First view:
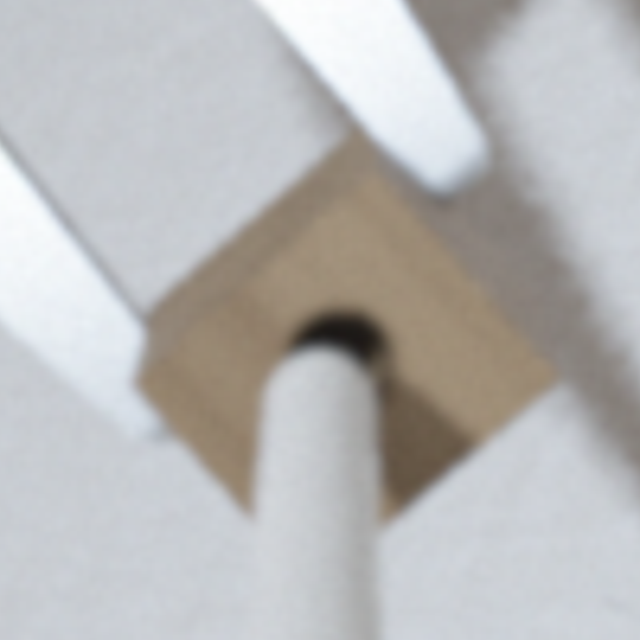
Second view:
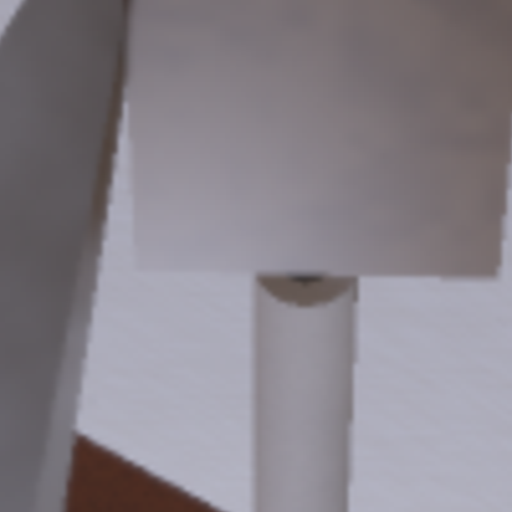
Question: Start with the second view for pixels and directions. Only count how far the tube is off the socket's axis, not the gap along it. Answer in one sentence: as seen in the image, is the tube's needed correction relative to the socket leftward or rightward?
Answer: Its needed correction is rightward.
